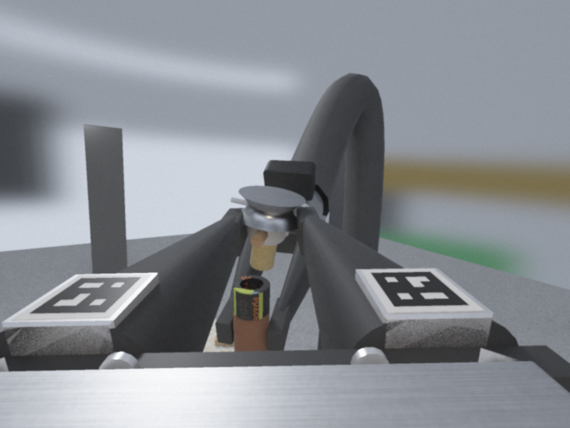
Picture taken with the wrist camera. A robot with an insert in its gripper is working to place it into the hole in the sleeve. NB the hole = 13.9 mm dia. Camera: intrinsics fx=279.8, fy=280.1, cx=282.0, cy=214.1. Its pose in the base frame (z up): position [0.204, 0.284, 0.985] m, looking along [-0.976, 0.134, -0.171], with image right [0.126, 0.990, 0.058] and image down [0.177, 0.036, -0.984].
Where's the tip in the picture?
x=261, y=264

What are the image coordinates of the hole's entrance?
x=251, y=283

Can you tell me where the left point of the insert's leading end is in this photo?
x=250, y=263

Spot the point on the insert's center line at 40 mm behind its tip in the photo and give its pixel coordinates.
x=272, y=197

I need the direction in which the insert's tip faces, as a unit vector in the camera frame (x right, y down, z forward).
[-0.16, 0.93, 0.33]

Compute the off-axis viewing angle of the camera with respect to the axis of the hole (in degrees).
60°

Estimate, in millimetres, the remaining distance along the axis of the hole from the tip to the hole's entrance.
12 mm

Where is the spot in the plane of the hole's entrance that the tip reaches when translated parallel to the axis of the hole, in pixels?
x=261, y=284

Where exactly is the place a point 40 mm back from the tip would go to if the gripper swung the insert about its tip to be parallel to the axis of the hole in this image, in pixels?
x=262, y=195

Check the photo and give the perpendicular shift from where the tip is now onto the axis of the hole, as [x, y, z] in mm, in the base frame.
[-1.2, -5.6, -0.1]

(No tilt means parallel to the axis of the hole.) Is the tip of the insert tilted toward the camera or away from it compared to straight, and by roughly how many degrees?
Away from the camera, 5°

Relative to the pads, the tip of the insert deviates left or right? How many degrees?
left, 10°

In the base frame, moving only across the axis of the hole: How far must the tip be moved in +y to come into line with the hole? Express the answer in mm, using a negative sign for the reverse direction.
-6

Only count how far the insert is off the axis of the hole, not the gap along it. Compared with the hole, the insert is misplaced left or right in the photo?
Right

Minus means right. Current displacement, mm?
-6 mm

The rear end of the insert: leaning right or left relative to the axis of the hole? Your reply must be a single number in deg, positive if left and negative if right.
-7

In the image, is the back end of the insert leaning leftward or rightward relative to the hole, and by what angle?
Rightward, 7°

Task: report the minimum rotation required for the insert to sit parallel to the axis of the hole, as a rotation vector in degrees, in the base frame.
[7, -5, -1]
